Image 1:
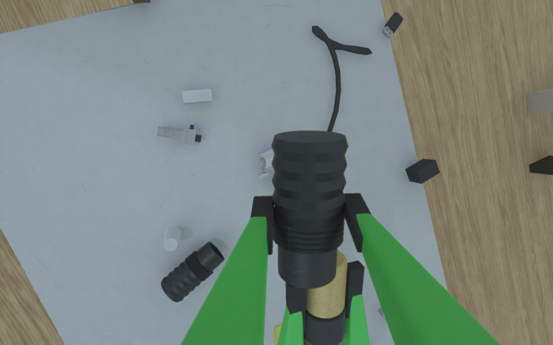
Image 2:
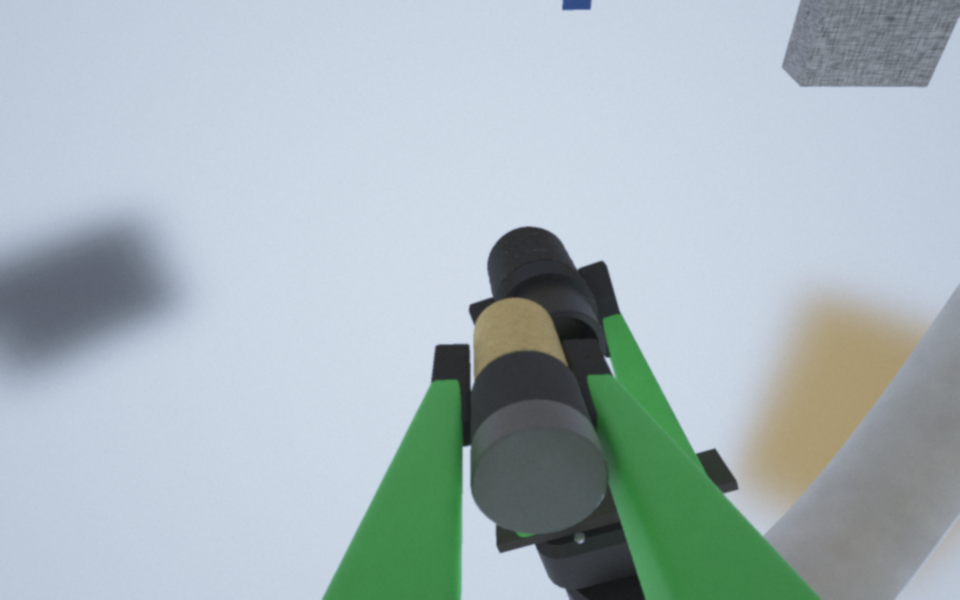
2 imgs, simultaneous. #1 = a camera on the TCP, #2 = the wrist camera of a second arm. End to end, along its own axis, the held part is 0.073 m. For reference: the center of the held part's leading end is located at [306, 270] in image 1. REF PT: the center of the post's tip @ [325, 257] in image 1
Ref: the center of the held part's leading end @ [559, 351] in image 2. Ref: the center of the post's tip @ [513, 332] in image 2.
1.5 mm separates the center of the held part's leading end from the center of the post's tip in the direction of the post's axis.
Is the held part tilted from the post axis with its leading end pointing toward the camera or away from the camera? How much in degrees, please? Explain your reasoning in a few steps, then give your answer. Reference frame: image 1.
Leading end at [306, 270]
50 mm back along its center line: [308, 181]
If it were straight, that would be at [307, 185]
The difference has a component of 3.9 px away from the camera
At about 0.85 px/mm, that's 3.9 / 0.85 = 4.6 mm
Its rear end leans asin(4.6 / 50) = 5° that way, so its leading end points toward the camera
Final answer: Toward, 5°
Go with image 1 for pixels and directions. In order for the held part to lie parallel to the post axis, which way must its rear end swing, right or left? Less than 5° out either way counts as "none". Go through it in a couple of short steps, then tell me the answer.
Leading end at [306, 270]
50 mm back along its center line: [308, 181]
If it were straight, that would be at [307, 185]
The difference has a component of 0.9 px right
At about 2.09 px/mm, that's 0.9 / 2.09 = 0.4 mm
Its rear end leans asin(0.4 / 50) = 0° that way
Final answer: none
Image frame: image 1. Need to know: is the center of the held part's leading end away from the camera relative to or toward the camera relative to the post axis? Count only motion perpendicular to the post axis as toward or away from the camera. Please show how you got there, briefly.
Image 1: leading end at [306, 270], post at [325, 257]
Image 2: leading end at [559, 351], post at [513, 332]
Let g be the gap along the axis, d the offset away from image 1's camera, and s the offset to the right in image 1
s ≈ -9.9 mm
In image 1 it looks -7.5 mm out along the axis: 0.79 g + 0.61 d + 0.02 s = -7.5
In image 2 it looks -8.6 mm out along the axis: 0.46 g + 0.85 d - 0.25 s = -8.6
Solving: g = 1.4 mm, d = -13.8 mm
Final answer: Toward
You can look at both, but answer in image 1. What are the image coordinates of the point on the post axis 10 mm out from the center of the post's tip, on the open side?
[325, 242]
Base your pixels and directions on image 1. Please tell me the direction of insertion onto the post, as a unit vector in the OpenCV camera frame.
[0.03, 0.93, 0.37]
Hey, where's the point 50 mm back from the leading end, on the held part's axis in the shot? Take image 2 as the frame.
[534, 283]
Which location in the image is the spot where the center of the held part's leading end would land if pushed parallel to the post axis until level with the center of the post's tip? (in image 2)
[560, 354]
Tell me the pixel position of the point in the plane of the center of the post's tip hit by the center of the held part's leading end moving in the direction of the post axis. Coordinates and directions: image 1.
[306, 272]
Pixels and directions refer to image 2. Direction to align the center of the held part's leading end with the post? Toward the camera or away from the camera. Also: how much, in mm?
Toward, 11.6 mm
